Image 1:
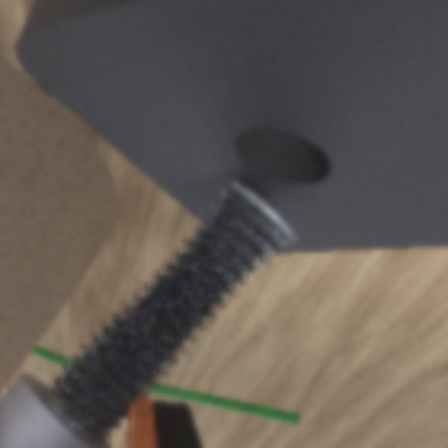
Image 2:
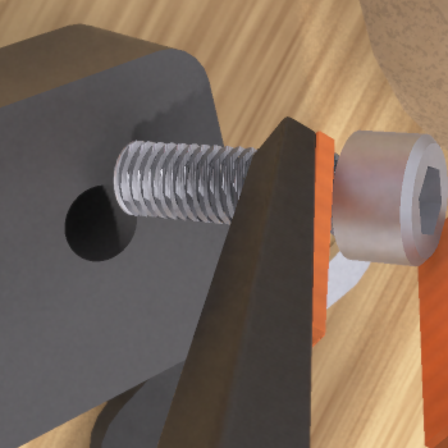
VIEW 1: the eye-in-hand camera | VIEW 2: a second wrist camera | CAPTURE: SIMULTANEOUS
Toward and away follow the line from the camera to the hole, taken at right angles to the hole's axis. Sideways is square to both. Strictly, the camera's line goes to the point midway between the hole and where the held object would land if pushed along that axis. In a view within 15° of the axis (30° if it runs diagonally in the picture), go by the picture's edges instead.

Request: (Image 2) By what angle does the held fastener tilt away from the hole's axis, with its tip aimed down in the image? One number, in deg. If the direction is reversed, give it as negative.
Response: +19
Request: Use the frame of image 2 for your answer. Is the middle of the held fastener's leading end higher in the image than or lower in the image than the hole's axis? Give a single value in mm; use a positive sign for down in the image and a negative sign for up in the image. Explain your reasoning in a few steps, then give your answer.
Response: Tip at [133, 178], hole at [101, 223]
Gap along the axis ≈ 1.9 mm
Pushed straight in, it lands at [124, 173]
Its miss has a component of 54.7 px up in the image
Scale that way ≈ 9.55 px/mm
Offset = 54.7 / 9.55 = 5.7 mm
So: -5.7
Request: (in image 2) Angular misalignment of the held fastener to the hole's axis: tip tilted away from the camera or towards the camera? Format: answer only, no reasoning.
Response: Towards
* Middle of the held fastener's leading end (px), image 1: [265, 207]
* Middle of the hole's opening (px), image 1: [282, 157]
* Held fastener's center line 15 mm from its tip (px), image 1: [146, 337]
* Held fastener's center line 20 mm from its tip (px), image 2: [309, 191]
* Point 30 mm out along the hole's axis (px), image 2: [262, 312]
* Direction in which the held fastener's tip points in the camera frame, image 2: [-0.93, -0.10, 0.36]
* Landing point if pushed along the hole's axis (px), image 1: [273, 187]
